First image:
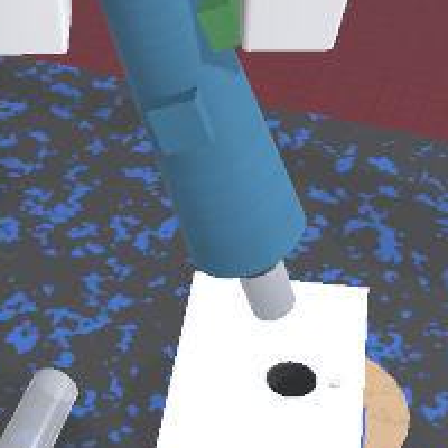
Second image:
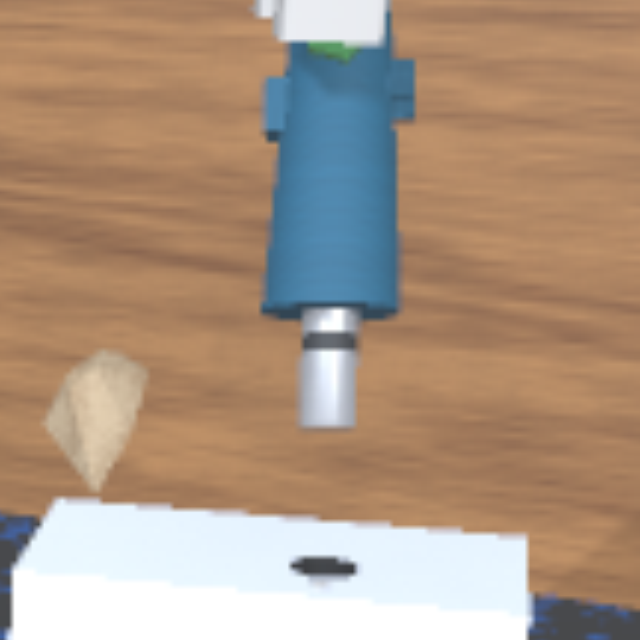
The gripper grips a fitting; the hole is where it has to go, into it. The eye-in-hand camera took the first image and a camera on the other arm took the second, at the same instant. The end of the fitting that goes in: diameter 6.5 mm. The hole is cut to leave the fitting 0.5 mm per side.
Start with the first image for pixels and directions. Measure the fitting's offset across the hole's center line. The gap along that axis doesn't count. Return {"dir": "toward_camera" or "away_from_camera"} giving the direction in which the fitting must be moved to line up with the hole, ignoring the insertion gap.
{"dir": "away_from_camera"}

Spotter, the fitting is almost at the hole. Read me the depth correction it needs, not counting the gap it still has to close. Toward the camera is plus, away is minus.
-1.3 mm

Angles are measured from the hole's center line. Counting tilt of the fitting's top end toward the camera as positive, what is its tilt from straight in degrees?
4.0°

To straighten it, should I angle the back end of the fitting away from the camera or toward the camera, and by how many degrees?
Away from the camera, 4.0 degrees

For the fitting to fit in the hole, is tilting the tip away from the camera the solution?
No

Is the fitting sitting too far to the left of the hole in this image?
Yes

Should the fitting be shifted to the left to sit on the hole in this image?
No

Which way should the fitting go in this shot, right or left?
It should go right.

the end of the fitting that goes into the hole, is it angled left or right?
right

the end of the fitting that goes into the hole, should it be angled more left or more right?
left
